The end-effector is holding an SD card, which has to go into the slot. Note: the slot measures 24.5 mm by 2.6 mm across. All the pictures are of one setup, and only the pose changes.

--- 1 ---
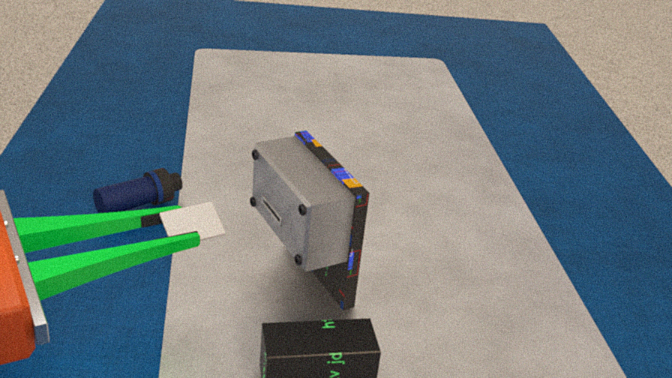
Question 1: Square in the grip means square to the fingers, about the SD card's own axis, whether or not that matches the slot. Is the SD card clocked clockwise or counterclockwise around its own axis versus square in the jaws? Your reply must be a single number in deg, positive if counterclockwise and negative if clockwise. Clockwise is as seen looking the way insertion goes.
-20
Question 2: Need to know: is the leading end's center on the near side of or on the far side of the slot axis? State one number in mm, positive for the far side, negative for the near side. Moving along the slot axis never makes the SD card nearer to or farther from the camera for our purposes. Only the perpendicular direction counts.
-1.2
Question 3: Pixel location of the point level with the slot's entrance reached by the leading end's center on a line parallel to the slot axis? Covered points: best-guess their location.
[271, 207]

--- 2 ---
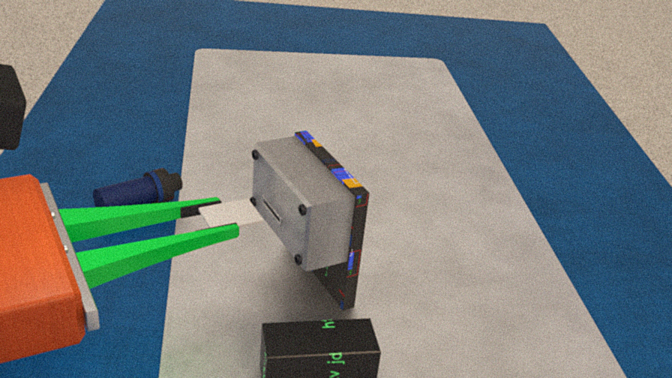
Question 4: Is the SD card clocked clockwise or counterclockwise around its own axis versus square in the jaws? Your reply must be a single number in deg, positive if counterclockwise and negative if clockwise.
-3
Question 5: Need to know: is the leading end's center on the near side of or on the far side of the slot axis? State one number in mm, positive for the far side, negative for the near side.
0.8
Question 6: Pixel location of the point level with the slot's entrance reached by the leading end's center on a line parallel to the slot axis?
[269, 207]

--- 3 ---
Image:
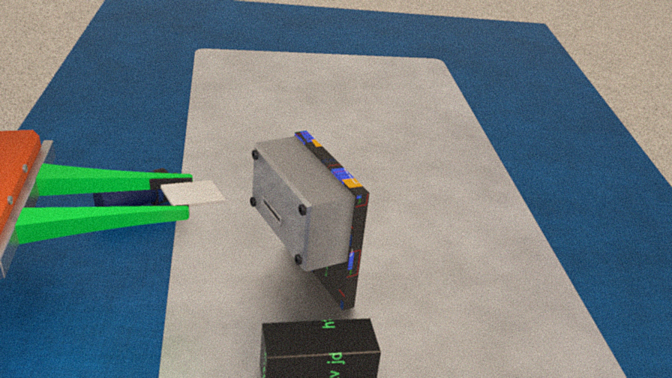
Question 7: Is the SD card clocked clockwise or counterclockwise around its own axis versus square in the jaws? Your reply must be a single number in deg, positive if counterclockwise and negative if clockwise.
3
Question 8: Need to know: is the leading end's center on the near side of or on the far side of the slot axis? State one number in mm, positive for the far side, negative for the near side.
6.4
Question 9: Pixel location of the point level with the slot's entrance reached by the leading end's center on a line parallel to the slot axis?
[261, 183]

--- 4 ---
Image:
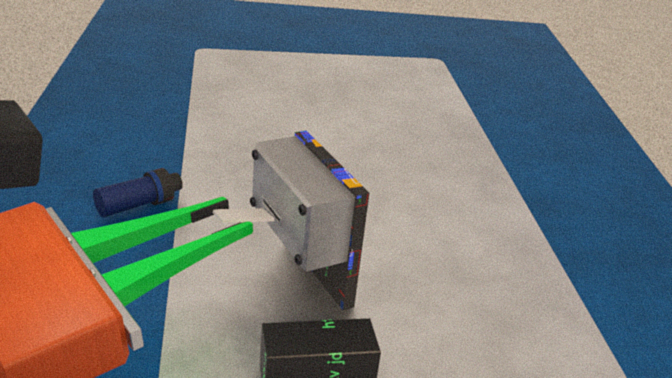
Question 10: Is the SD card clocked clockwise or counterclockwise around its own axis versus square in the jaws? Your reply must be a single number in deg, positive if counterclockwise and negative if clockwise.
16
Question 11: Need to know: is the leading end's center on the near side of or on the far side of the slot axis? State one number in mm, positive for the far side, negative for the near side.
1.3
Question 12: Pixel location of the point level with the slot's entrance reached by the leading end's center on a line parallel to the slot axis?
[270, 214]

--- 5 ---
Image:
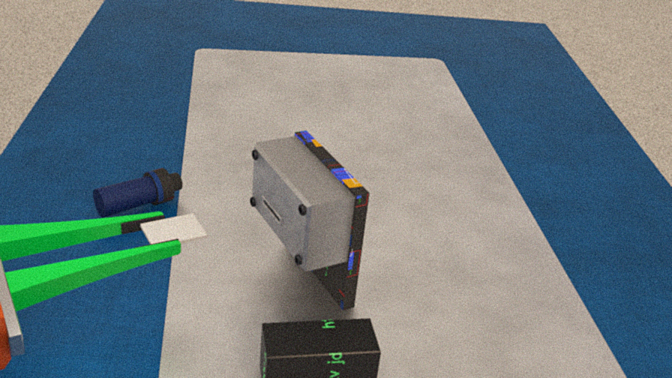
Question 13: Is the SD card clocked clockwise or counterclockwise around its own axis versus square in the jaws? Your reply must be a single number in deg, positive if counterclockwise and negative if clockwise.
0
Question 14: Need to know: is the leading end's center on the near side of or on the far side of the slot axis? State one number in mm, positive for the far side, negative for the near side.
0.0
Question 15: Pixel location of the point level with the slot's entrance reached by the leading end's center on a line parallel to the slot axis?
[270, 210]

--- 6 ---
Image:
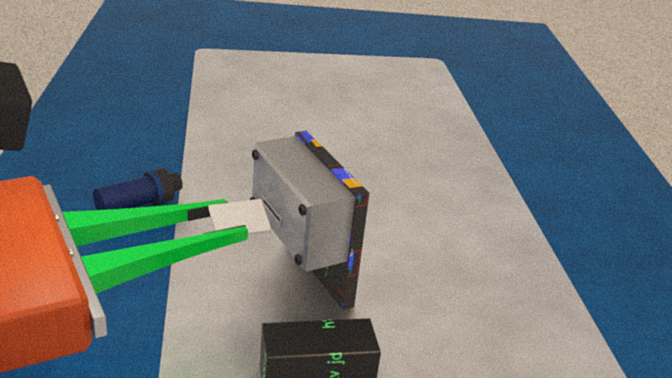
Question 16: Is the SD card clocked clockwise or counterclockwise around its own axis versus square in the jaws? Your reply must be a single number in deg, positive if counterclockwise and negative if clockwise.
-17
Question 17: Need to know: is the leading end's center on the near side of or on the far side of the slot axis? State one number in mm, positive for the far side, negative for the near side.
-14.5
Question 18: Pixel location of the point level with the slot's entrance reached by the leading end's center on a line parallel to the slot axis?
[280, 212]
